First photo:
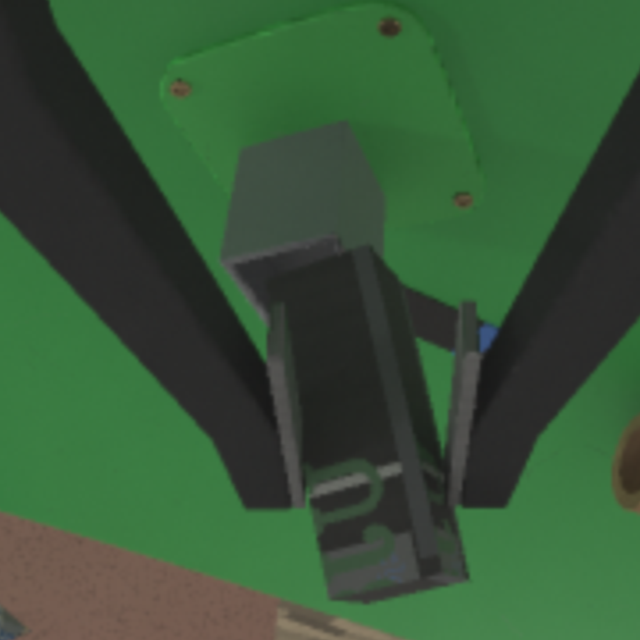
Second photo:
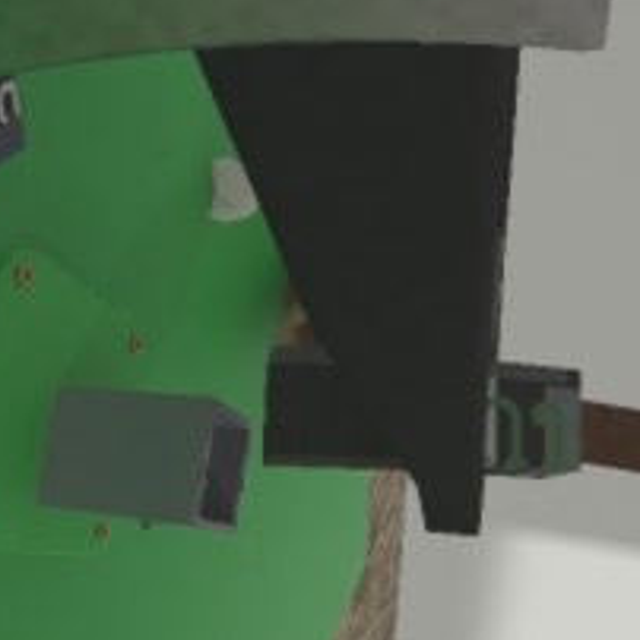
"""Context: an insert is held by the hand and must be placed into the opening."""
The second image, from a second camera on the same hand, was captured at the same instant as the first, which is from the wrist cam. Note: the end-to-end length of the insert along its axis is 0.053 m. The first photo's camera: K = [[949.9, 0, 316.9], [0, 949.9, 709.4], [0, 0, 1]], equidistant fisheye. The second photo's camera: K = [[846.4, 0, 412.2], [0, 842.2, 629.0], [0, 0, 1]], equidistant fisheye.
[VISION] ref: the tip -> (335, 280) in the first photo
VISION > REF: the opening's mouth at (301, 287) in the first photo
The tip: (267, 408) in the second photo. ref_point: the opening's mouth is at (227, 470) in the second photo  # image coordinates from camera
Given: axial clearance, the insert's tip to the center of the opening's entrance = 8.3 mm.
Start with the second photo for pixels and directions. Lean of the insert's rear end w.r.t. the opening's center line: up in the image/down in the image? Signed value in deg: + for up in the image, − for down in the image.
5.1

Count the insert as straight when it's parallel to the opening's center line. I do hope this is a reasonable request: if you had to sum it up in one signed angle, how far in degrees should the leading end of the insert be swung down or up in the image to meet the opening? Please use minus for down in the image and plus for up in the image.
+5.1°

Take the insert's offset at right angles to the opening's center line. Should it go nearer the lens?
No

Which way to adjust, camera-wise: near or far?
Far.

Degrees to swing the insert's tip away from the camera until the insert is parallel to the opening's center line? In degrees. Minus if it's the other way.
21.3

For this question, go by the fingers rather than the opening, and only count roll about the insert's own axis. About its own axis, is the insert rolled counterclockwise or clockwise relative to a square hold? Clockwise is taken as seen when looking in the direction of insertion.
counterclockwise
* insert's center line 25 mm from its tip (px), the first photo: (366, 418)
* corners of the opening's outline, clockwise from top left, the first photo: (232, 266), (329, 243), (367, 308), (276, 327)
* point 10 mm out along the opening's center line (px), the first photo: (296, 329)
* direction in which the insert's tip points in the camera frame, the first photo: [-0.19, -0.98, 0.00]
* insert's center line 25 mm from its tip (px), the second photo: (411, 415)
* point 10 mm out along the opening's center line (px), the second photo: (279, 477)
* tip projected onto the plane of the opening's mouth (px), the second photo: (221, 404)
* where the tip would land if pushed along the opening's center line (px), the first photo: (339, 245)
